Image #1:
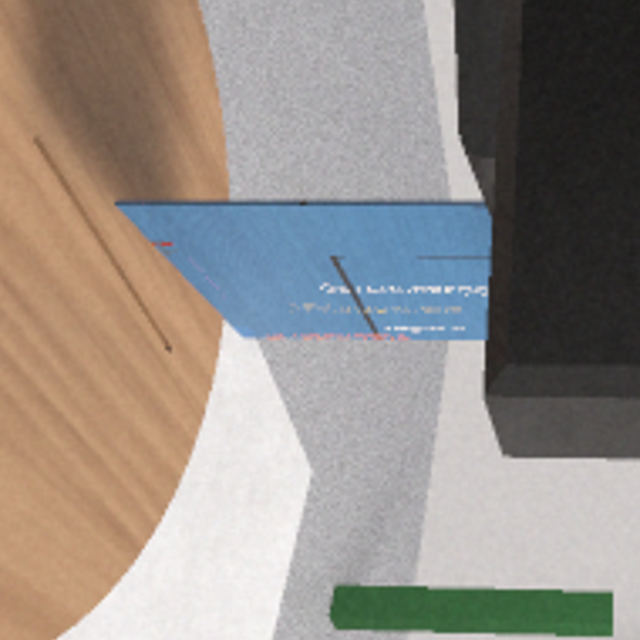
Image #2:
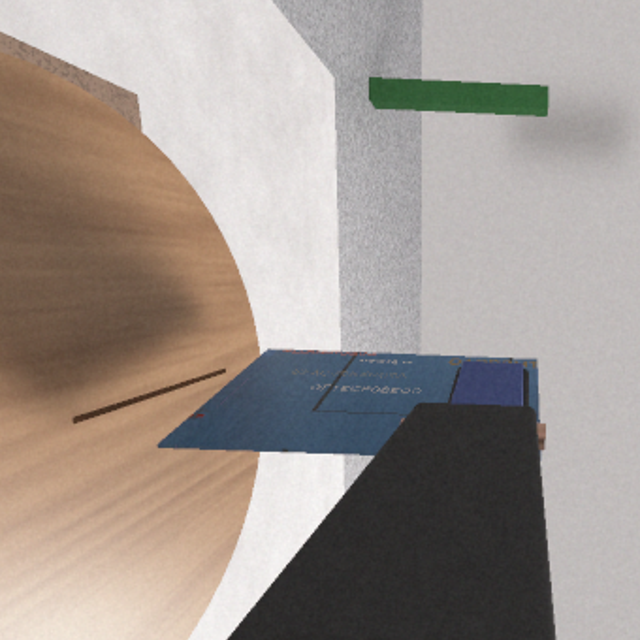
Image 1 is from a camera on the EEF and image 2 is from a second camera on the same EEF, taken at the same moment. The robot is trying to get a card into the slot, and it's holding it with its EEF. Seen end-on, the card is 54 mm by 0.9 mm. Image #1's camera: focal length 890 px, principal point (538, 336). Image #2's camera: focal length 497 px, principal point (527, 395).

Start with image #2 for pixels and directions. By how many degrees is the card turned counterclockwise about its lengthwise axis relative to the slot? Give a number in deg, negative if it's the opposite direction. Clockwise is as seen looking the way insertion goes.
15
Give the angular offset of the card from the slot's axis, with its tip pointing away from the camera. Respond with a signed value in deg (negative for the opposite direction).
0
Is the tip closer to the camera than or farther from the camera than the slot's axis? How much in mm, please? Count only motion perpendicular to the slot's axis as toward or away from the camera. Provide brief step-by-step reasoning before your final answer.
Image #2: tip at (222, 389), slot at (164, 390)
Image #1: tip at (188, 279), slot at (112, 258)
Let g be the gap along the axis, d the offset away from image #2's camera, and s the offset downward in image #2
s ≈ -0.8 mm
In image #2 it looks 12.5 mm out along the axis: 0.82 g + 0.58 d = 12.5
In image #1 it looks 3.6 mm across the axis (down is positive): 0.83 d + 0.56 s = 3.6
Solving: g = 11.8 mm, d = 4.9 mm
Final answer: 4.9 mm farther
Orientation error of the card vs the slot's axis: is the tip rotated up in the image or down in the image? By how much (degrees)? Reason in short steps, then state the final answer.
Tip at (222, 389)
50 mm back along its center line: (407, 396)
If it were straight, that would be at (407, 396)
The difference has a component of 0.0 px up in the image
At about 3.67 px/mm, that's 0.0 / 3.67 = 0.0 mm
Its rear end leans asin(0.0 / 50) = 0° that way
Final answer: 0°
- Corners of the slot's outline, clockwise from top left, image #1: (39, 138), (169, 344), (167, 350), (36, 145)
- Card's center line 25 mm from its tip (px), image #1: (328, 280)
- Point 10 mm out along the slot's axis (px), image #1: (168, 259)
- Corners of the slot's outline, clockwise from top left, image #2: (75, 416), (223, 368), (224, 373), (76, 423)
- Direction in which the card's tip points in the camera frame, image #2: [-1.00, -0.04, -0.02]
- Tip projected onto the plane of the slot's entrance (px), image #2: (177, 387)
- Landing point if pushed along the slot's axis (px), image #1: (123, 279)
